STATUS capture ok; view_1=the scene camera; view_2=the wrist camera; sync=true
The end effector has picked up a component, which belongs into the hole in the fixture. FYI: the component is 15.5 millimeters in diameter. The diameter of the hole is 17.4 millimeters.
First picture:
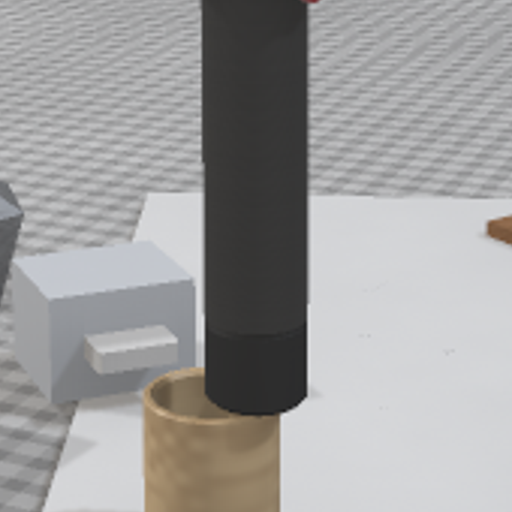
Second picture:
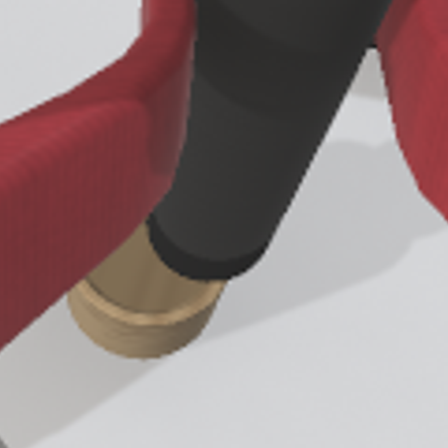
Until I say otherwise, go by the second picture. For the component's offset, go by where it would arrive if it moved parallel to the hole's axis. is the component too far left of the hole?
no

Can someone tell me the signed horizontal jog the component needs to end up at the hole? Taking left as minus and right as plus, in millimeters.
-6.4 mm

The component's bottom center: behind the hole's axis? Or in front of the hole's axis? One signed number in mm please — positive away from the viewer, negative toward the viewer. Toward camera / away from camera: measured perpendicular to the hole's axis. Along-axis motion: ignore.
3.9

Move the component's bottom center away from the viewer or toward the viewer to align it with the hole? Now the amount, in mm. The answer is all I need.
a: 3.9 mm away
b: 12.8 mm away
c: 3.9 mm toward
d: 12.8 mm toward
c
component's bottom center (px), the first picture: (256, 397)
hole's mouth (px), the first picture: (211, 393)
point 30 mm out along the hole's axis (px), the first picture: (209, 208)
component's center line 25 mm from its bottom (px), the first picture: (255, 242)
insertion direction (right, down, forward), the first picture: [0.03, 0.97, 0.24]
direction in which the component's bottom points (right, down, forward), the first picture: [0.03, 0.97, 0.24]
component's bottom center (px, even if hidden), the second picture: (209, 224)
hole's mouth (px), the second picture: (150, 242)
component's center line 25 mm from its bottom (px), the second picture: (229, 164)
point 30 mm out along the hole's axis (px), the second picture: (164, 171)
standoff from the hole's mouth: 0.6 mm
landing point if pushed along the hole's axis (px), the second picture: (208, 226)
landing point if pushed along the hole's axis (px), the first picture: (256, 401)
